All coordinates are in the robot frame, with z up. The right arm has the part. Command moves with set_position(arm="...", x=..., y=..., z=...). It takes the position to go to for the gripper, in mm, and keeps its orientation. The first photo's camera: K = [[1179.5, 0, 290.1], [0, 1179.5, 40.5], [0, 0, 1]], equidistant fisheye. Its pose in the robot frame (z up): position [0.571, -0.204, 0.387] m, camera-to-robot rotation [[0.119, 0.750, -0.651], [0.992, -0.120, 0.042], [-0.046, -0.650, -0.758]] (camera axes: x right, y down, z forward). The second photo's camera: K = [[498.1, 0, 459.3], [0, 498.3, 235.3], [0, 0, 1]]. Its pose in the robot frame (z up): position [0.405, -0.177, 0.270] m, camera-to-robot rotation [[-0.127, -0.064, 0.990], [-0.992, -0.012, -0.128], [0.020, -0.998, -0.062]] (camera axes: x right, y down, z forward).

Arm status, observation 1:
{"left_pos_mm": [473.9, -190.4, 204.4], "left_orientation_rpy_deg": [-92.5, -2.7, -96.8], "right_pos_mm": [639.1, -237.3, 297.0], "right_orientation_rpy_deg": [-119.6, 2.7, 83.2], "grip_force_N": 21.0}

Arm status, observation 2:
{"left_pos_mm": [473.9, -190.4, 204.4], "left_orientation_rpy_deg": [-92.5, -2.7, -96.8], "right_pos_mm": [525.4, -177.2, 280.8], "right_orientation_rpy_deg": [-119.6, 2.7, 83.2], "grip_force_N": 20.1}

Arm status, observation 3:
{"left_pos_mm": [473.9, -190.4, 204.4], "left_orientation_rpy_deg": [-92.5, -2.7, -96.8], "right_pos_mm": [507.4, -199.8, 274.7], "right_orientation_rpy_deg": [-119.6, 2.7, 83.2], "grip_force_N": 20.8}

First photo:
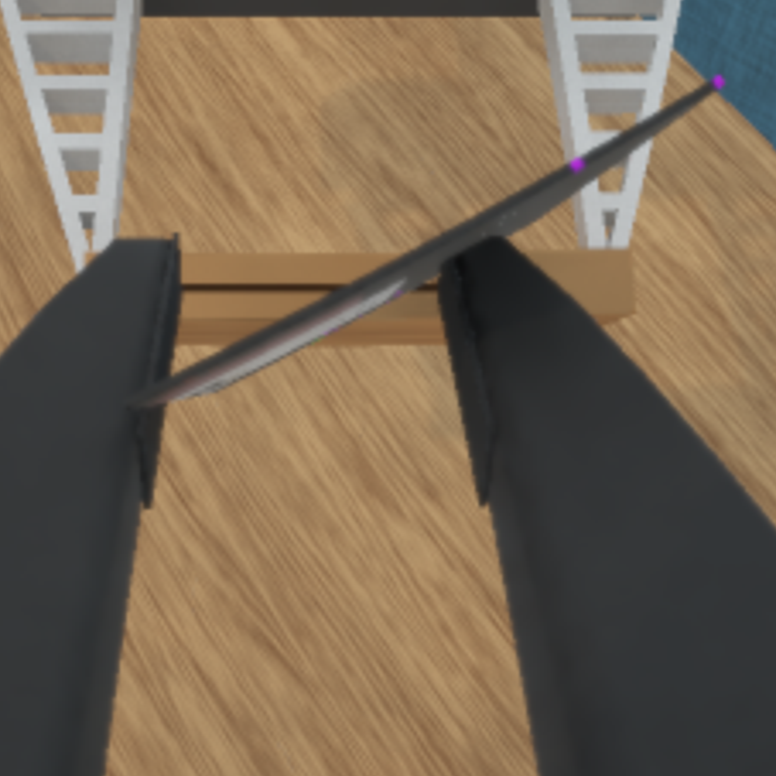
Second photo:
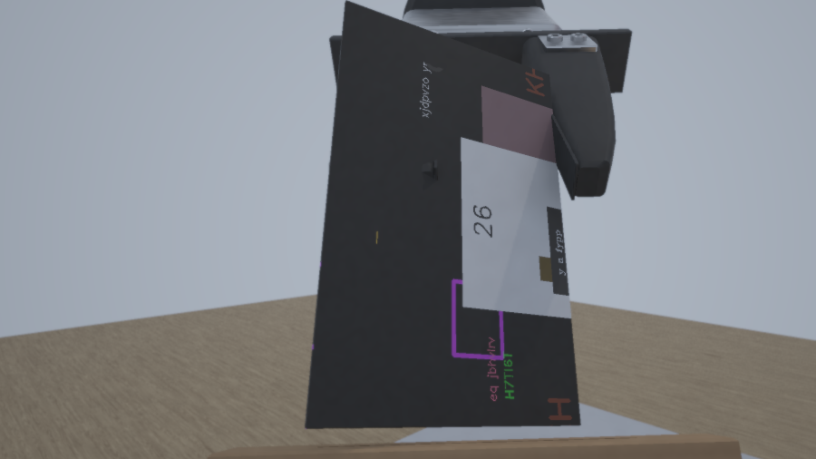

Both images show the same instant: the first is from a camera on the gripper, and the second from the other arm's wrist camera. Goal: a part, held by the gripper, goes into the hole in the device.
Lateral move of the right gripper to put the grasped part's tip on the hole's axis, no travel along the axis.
set_position(arm="right", x=504.4, y=-202.1, z=275.9)

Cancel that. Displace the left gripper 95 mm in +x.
set_position(arm="left", x=568.9, y=-190.4, z=204.4)
